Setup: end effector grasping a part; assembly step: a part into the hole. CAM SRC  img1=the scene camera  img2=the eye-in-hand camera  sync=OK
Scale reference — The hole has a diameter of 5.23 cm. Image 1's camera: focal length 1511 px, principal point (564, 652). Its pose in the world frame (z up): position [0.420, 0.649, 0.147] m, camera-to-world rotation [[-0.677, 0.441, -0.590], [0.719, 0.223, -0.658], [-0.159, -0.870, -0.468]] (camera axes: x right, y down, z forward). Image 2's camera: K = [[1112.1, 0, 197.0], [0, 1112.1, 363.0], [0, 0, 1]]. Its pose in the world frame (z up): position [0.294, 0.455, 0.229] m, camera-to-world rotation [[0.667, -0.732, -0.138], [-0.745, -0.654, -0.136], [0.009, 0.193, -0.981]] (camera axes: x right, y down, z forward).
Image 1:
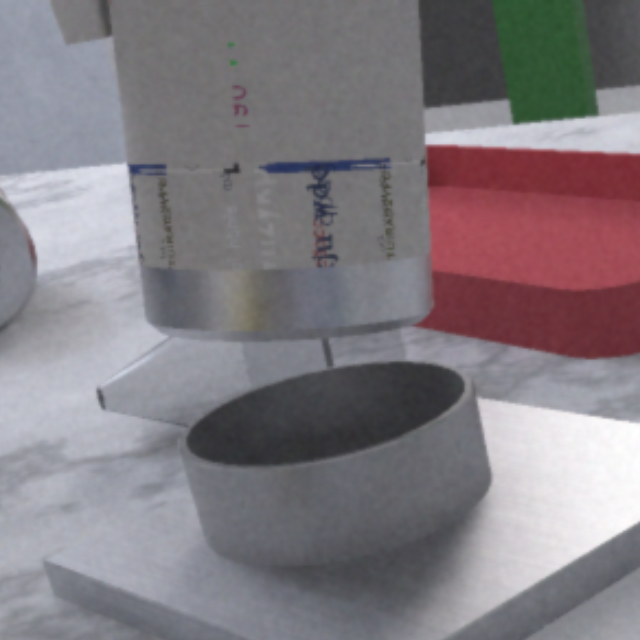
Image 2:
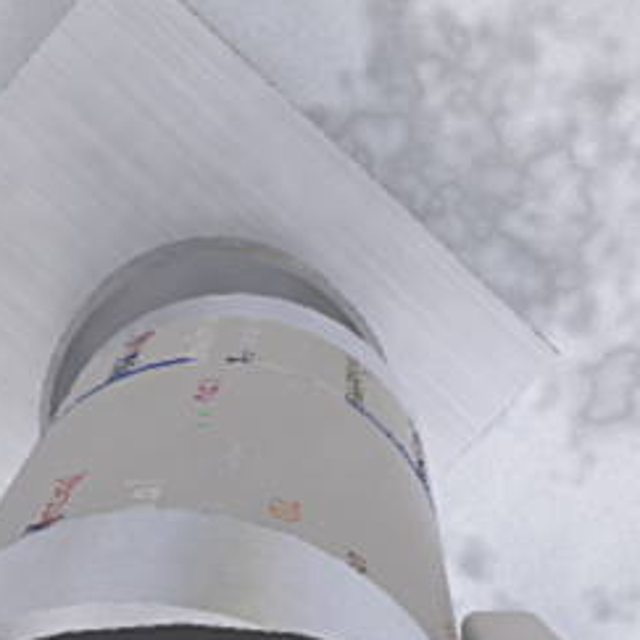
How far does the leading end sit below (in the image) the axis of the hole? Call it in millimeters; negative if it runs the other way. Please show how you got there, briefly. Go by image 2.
Leading end at (239, 465), hole at (218, 426)
Gap along the axis ≈ 16.6 mm
Pushed straight in, it lands at (234, 435)
Its miss has a component of 8.9 px down in the image
Scale that way ≈ 6.28 px/mm
Offset = 8.9 / 6.28 = 1.4 mm
So: 1.4

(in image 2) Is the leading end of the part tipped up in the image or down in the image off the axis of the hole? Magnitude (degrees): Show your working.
Leading end at (239, 465)
30 mm back along its center line: (217, 576)
If it were straight, that would be at (251, 540)
The difference has a component of 37.9 px down in the image
At about 8.31 px/mm, that's 37.9 / 8.31 = 4.6 mm
Its back end leans asin(4.6 / 30) = 9° that way, so its leading end points up in the image
So: 9 deg up

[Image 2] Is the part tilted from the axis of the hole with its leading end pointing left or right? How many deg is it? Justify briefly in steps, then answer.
Leading end at (239, 465)
30 mm back along its center line: (217, 576)
If it were straight, that would be at (251, 540)
The difference has a component of 34.2 px left
At about 8.77 px/mm, that's 34.2 / 8.77 = 3.9 mm
Its back end leans asin(3.9 / 30) = 7° that way, so its leading end points right
So: 7 deg right
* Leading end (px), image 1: (292, 322)
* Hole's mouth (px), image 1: (326, 410)
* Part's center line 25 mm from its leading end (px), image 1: (280, 178)
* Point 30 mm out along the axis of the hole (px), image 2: (224, 484)
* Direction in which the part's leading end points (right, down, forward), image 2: [0.12, -0.34, 0.93]
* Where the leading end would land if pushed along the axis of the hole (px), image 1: (314, 409)

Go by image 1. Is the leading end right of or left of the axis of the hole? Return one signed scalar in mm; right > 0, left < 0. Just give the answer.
-2.1

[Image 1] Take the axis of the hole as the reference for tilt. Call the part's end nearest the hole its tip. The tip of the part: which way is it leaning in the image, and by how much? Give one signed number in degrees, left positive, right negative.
9°

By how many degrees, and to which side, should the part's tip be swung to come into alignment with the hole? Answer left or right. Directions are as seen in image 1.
9 degrees, right

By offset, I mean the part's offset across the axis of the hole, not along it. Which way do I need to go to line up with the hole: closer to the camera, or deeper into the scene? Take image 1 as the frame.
Closer to the camera.
